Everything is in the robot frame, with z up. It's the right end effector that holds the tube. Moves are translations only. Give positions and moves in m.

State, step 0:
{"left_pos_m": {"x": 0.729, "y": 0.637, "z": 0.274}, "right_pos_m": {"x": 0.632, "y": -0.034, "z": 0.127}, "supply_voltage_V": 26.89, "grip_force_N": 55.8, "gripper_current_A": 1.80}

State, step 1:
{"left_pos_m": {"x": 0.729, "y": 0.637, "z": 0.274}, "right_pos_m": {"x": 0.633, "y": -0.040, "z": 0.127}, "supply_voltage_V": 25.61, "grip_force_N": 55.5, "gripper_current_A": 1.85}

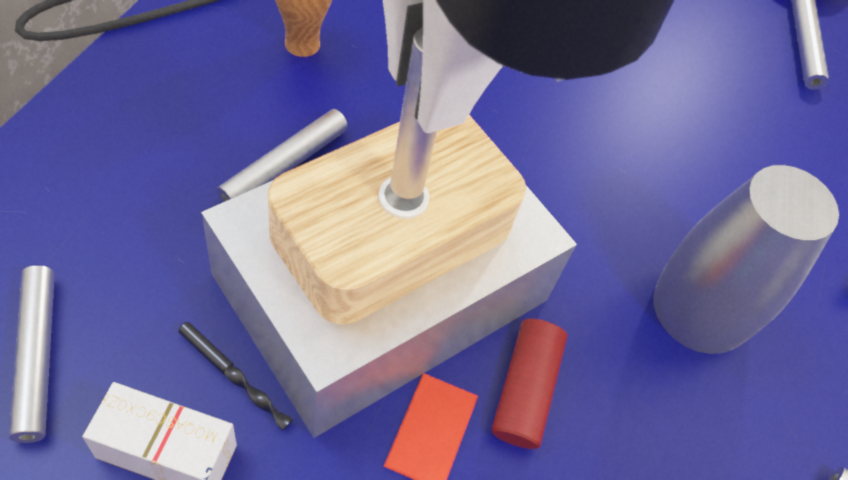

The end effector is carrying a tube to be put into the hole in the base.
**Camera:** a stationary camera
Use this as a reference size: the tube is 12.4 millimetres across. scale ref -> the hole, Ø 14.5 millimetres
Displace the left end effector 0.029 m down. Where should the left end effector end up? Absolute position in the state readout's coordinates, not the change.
{"x": 0.729, "y": 0.637, "z": 0.245}
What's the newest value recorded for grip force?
55.5 N
